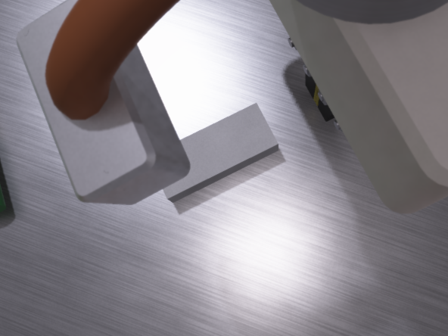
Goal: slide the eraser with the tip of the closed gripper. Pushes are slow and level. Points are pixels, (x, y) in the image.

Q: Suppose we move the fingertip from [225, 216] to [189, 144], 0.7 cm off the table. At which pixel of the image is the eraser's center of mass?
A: [214, 153]

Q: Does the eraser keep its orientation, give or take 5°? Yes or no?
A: No
